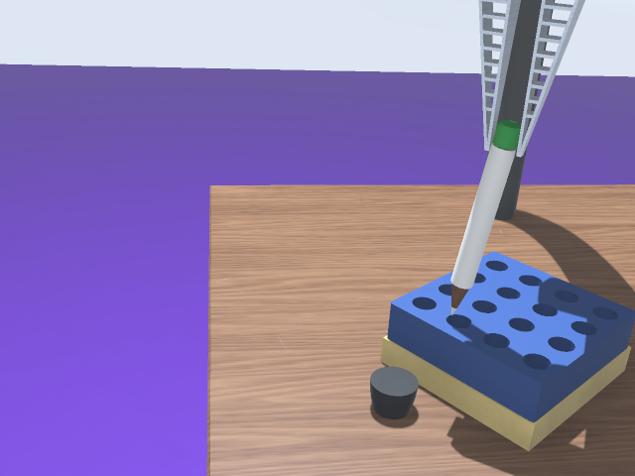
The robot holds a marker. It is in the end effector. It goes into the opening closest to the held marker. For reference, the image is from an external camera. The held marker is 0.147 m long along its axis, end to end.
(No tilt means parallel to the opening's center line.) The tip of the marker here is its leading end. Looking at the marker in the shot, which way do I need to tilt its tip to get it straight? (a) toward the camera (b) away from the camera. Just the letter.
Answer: a
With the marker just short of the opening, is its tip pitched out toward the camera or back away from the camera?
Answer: Back away from the camera
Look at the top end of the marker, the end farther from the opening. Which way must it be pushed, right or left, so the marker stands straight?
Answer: Left
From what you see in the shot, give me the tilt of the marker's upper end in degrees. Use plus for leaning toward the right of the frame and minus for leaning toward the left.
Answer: 7°
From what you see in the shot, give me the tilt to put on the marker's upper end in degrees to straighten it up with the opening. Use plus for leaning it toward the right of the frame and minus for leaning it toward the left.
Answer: -7°
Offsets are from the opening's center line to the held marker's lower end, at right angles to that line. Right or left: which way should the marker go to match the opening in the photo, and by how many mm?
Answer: Right, 5.6 mm
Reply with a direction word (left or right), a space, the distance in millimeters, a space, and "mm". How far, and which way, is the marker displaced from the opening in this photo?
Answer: left 5.6 mm
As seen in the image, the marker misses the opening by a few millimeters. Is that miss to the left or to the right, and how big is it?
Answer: To the left, 5.6 mm
